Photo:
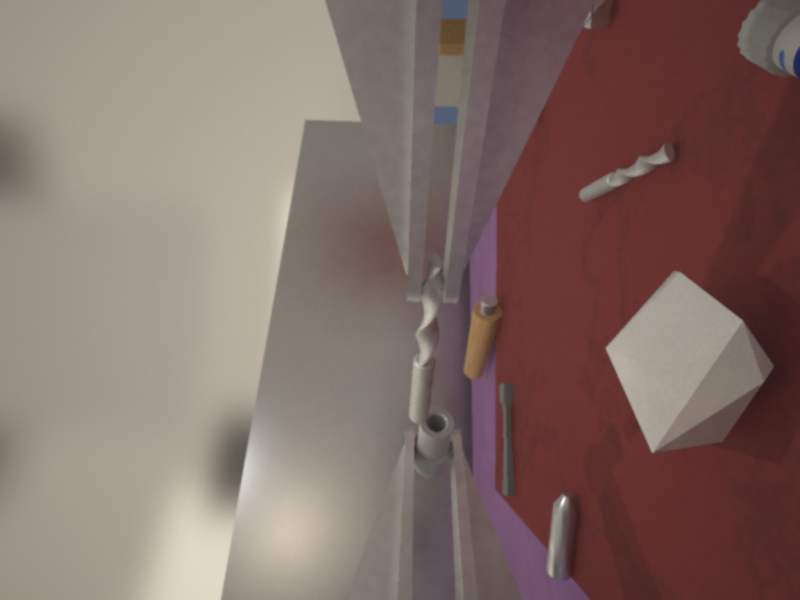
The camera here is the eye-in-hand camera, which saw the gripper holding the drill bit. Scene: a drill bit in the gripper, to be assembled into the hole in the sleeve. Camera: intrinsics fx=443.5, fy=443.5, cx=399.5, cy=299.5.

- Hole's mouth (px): (436, 422)
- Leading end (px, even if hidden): (418, 416)
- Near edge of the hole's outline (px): (435, 430)
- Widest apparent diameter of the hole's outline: 19 px
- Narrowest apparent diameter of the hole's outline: 17 px
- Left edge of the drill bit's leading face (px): (411, 414)
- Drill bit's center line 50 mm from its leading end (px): (428, 322)
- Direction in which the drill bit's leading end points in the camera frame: [-0.03, 0.73, 0.68]
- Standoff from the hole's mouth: 7.9 mm
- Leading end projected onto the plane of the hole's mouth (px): (417, 426)
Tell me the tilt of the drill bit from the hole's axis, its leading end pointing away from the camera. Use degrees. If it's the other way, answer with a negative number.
-4
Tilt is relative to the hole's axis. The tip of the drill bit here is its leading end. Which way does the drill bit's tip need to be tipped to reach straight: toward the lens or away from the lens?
Away from the lens, by 4°.
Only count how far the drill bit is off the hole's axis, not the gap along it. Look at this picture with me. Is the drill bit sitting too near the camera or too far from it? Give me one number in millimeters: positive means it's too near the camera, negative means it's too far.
+3.0 mm
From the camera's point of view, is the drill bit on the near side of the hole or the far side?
The near side.
